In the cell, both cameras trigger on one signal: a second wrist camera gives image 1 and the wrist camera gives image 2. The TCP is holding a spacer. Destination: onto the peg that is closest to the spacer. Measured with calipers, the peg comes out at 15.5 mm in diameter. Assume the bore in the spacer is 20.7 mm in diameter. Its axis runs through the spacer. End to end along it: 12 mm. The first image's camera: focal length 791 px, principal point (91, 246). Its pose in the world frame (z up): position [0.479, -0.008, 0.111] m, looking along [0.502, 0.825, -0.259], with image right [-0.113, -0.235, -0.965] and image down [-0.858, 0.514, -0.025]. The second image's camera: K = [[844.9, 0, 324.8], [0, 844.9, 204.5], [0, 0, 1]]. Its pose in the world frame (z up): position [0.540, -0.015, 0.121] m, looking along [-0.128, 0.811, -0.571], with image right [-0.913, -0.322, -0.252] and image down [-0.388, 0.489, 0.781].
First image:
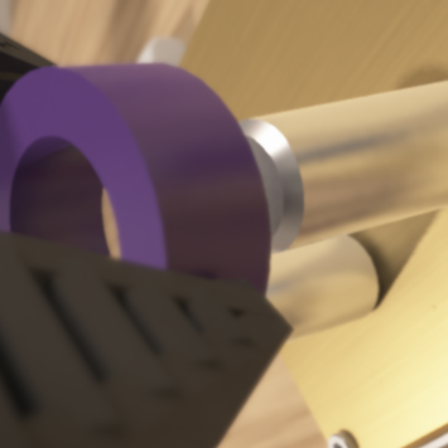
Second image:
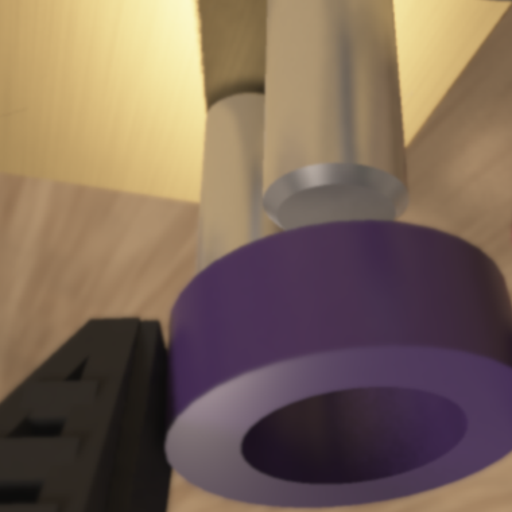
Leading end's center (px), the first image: (157, 222)
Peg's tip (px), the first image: (247, 189)
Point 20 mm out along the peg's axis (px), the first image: (86, 227)
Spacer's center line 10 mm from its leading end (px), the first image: (79, 236)
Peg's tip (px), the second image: (336, 215)
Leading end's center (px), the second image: (339, 322)
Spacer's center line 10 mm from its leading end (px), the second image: (351, 415)
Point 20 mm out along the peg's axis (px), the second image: (341, 402)
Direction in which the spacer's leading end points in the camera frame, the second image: [-0.10, -0.77, 0.63]
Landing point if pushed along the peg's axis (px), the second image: (336, 222)
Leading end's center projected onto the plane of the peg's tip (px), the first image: (244, 201)
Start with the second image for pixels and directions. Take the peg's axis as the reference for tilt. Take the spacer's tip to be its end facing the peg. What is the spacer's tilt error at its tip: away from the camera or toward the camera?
The tip is off by 8° away from the camera.
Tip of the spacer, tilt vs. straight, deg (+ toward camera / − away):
-8°
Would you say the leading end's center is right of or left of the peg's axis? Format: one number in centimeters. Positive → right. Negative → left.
0.00
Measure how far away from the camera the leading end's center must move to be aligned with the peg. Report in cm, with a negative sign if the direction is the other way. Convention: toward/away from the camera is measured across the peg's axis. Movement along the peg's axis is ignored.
-0.16
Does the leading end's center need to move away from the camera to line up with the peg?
No
